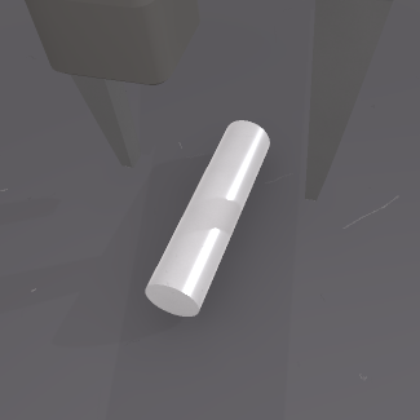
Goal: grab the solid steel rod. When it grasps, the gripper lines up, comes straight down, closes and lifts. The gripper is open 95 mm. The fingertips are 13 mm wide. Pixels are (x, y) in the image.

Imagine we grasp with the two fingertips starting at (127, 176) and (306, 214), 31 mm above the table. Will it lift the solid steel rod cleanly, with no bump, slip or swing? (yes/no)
no
